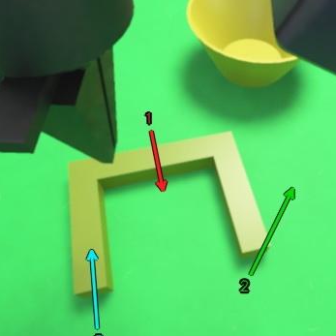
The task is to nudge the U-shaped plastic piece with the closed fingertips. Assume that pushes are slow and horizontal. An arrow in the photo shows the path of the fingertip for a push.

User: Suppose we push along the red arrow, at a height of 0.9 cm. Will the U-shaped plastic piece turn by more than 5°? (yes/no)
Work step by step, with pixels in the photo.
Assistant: The push goes from (151, 131) to (162, 189).
In the photo, it goes mostly down.
The center of mass is at (162, 192).
The push's line passes through the center of mass.
Pushing down, through the center of mass, slides it with almost no turn.
Answer: no
